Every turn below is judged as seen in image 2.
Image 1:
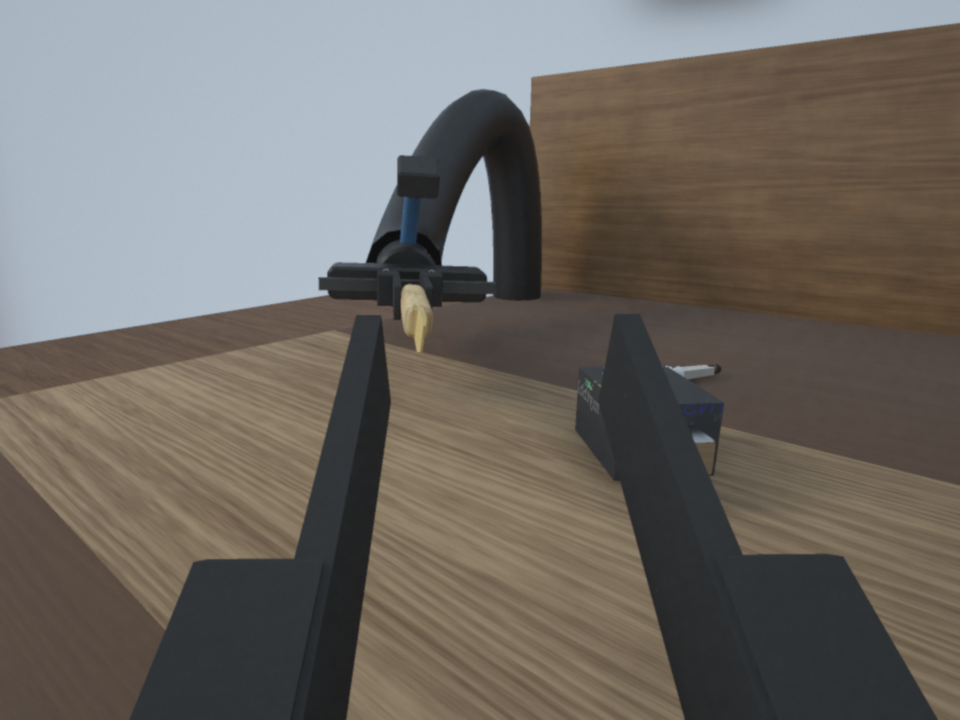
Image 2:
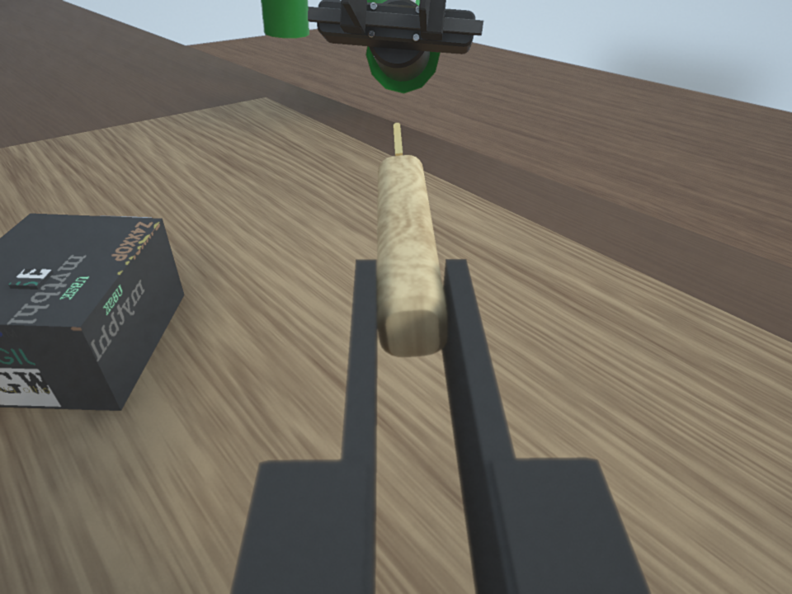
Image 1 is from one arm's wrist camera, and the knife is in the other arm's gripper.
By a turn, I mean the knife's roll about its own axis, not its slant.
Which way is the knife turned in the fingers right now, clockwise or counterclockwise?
counterclockwise
